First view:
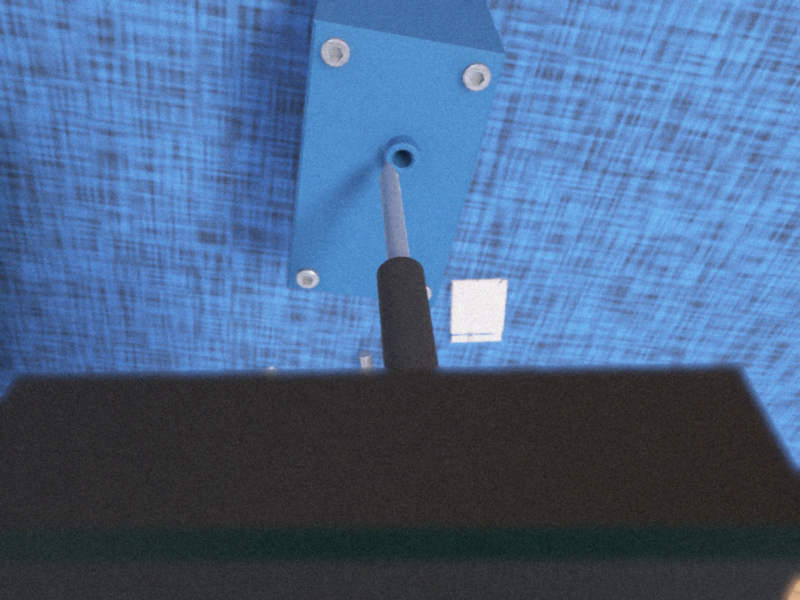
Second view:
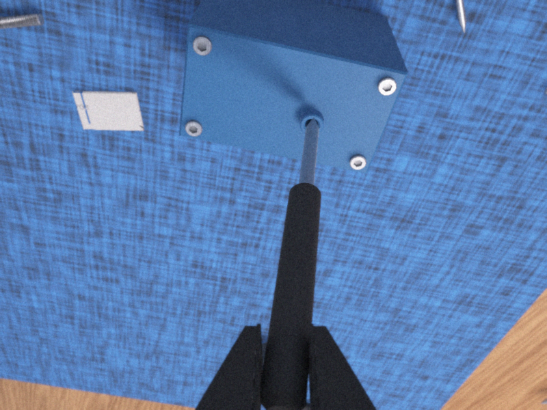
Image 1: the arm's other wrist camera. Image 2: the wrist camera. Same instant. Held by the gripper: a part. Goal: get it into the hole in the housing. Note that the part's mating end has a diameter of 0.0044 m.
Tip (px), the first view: (387, 161)
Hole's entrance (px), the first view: (402, 160)
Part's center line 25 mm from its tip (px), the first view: (394, 226)
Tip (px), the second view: (313, 118)
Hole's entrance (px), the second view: (311, 125)
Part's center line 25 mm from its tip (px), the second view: (308, 162)
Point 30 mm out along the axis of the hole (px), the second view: (312, 175)
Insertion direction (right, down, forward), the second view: [0.06, -0.63, 0.77]
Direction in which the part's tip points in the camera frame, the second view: [0.12, -0.67, 0.73]
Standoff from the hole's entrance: 1.5 mm
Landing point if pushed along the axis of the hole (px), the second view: (313, 116)
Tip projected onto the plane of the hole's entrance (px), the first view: (387, 158)
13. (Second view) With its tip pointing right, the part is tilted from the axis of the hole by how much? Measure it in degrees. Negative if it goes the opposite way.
4
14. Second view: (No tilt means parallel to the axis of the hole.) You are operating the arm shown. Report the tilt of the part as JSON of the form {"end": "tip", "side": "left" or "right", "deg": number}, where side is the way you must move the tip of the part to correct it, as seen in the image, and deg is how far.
{"end": "tip", "side": "left", "deg": 4}
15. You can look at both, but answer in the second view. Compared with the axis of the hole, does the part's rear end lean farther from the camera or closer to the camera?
Farther
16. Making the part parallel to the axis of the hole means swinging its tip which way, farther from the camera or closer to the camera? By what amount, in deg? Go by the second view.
3° farther
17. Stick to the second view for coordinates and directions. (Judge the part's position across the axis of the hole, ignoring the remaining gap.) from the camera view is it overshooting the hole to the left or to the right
to the right
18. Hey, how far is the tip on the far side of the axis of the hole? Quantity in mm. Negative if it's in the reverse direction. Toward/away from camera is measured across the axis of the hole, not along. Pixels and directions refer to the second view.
-3.6
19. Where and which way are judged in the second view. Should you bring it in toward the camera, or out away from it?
Out away from it
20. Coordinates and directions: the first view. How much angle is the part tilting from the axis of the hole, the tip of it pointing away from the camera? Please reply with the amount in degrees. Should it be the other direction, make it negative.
-4
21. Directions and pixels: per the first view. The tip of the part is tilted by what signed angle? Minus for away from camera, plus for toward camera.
+4°
